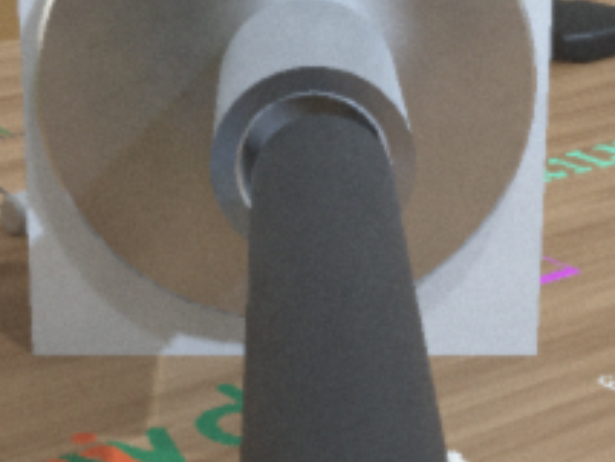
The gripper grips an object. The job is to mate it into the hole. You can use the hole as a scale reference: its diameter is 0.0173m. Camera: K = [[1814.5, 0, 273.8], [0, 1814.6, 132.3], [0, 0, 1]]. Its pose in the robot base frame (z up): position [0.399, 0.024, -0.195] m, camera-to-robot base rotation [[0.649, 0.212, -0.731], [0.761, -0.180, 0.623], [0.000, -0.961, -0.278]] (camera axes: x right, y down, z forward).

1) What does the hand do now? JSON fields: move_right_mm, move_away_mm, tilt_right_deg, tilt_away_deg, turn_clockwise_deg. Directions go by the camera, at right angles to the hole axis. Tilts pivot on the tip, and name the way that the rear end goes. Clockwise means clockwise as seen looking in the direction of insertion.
{"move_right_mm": -0.9, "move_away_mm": -0.4, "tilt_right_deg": 0, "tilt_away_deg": -1, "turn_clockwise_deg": 0}

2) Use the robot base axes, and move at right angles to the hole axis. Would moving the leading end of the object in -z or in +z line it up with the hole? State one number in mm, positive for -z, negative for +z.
-0.3

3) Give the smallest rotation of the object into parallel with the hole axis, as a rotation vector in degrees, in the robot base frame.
[-1, -1, 0]

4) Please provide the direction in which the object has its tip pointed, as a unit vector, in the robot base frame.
[-0.76, 0.65, 0.02]

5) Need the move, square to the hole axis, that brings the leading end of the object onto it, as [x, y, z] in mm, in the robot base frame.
[-0.6, -0.7, 0.3]

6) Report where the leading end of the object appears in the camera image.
(322, 182)

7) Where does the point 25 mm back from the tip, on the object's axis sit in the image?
(328, 261)

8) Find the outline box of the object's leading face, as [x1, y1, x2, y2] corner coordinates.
[252, 115, 392, 248]

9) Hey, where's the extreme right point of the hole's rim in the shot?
(386, 160)

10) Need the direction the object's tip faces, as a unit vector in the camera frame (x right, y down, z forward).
[0.00, -0.29, 0.96]

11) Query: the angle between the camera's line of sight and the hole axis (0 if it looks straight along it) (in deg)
17

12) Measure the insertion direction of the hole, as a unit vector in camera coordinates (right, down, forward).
[0.00, -0.28, 0.96]

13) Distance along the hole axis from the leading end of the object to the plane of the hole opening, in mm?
5.3 mm

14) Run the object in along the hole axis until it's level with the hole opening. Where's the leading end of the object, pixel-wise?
(321, 168)

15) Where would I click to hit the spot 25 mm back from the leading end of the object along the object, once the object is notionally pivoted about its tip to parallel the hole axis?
(328, 257)

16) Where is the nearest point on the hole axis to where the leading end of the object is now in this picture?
(314, 180)
